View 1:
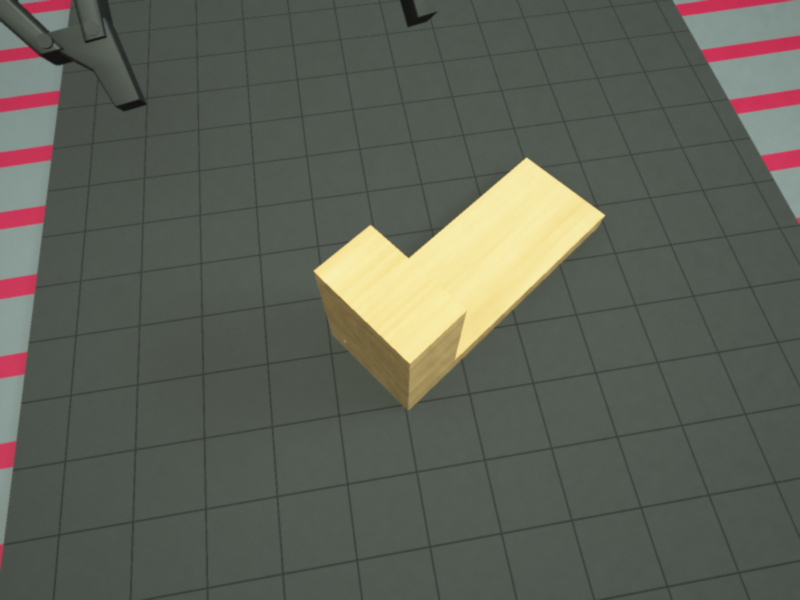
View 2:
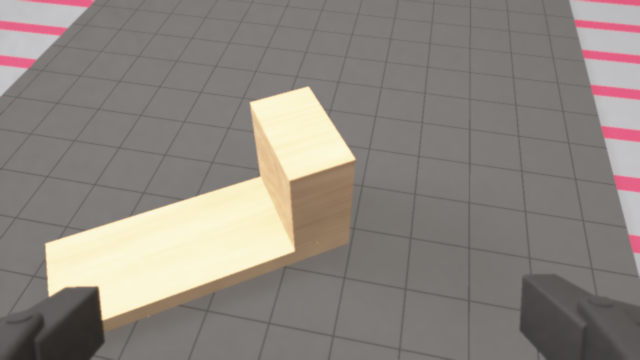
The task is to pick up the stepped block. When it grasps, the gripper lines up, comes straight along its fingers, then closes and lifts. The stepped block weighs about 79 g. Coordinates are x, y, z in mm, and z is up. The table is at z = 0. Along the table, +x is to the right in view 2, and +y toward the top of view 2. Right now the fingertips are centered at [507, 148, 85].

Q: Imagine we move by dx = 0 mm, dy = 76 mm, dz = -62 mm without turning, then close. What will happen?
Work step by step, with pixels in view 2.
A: Open fingertips: [198, 215] and [431, 209]
Their height above the table: 24 mm
Way in: clear.
The fingers overlap it by 21 mm from their tips.
Width at the pads: 31 mm
Once gripped, the pads press on it about 10° from head-on.
Weight: about 79 g
Center of mass: [251, 206]
The pads can hold that.
Answer: It's held firmly, and lifts cleanly.

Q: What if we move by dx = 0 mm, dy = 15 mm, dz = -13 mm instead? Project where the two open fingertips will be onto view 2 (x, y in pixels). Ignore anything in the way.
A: [132, 286] and [493, 277]

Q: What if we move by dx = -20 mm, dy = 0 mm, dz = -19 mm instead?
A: [52, 344] and [427, 334]

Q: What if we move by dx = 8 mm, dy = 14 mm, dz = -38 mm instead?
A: [180, 325] and [497, 316]
